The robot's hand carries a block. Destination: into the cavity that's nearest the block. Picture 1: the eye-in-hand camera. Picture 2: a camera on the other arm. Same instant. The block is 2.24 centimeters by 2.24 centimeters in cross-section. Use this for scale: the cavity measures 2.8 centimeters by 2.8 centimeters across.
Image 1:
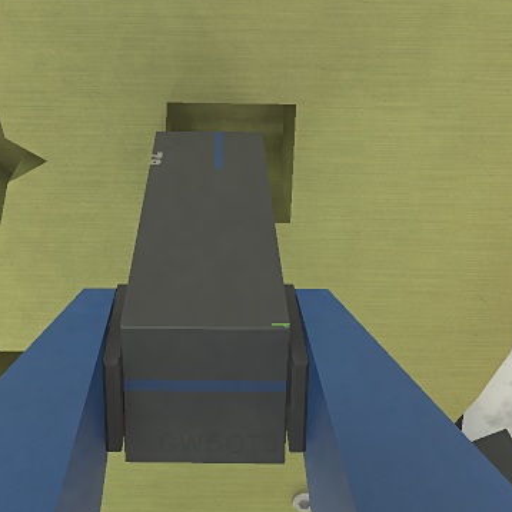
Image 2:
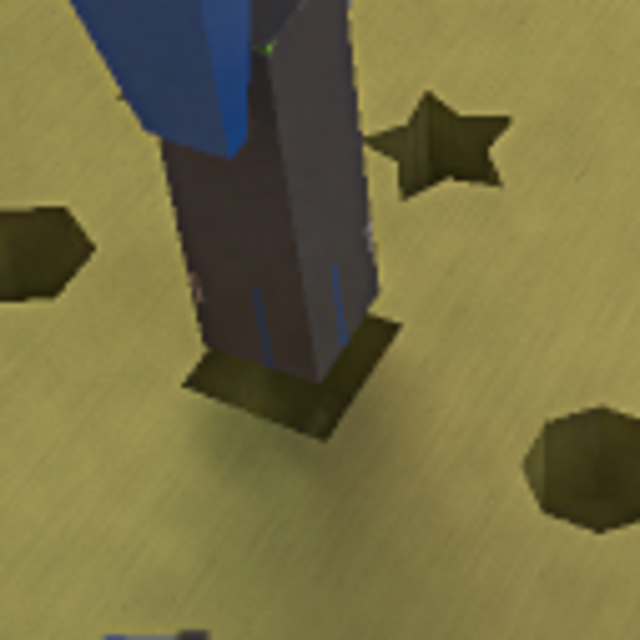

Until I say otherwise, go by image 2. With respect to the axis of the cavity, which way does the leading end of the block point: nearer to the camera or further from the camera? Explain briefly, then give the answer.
If it were straight, the block would be seen about 42° from end-on
It's seen about 43° from end-on
Its back end leans 43 - 42 = 1° further from the camera, so its leading end points nearer to the camera
Answer: Nearer
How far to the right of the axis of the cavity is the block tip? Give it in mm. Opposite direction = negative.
0.7
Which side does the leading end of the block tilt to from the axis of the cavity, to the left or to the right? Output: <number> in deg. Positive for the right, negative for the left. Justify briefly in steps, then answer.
Leading end at [292, 319]
50 mm back along its center line: [255, 95]
If it were straight, that would be at [263, 101]
The difference has a component of 7.5 px to the left
At about 6.6 px/mm, that's 7.5 / 6.6 = 1.1 mm
Its back end leans asin(1.1 / 50) = 1° that way, so its leading end points to the right
Answer: 1
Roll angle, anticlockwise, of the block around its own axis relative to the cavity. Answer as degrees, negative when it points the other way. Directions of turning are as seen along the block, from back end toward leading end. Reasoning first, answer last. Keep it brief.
Across its leading end, its midline runs from [235, 301] to [350, 338]
Matched to the cavity, that would run from [236, 300] to [349, 339]
So it's rolled about 1° anticlockwise
Answer: 1
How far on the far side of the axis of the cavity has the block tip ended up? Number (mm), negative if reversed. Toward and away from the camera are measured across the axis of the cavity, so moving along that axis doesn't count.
5.1
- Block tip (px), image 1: [208, 179]
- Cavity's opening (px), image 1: [229, 164]
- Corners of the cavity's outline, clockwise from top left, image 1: [166, 102], [296, 104], [290, 223], [166, 221]
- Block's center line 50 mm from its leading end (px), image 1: [206, 309]
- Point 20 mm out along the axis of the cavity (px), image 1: [232, 201]
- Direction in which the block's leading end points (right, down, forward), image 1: [0.02, -0.32, 0.95]
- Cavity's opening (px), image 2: [292, 355]
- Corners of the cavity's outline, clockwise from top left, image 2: [262, 274], [403, 325], [325, 442], [180, 386]
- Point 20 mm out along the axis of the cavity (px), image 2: [281, 275]
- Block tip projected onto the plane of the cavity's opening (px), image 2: [294, 332]
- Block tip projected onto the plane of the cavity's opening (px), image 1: [208, 173]
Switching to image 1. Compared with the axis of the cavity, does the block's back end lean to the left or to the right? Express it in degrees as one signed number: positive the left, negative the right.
1
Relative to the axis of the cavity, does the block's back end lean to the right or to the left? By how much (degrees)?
Left, 1 degree
